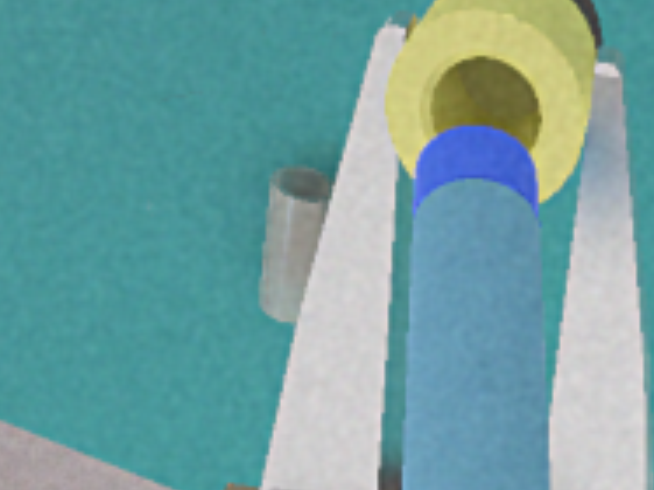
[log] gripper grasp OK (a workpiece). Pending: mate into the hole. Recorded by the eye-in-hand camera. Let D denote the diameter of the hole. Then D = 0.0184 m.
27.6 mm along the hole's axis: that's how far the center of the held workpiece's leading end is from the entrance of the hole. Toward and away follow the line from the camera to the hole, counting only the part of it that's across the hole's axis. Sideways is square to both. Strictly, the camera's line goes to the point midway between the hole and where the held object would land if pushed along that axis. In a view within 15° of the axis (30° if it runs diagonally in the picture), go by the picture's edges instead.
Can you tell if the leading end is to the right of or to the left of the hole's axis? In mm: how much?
2.2 mm right

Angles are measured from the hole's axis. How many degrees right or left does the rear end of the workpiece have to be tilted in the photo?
14° left.

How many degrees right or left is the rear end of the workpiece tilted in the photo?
14° right.

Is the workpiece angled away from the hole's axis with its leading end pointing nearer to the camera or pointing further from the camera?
nearer

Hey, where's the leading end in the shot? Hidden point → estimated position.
(476, 174)

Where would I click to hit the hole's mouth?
(484, 117)

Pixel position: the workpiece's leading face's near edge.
(498, 132)

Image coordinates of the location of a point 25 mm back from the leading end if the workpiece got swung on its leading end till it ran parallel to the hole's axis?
(450, 237)

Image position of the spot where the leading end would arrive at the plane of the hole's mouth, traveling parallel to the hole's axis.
(499, 118)
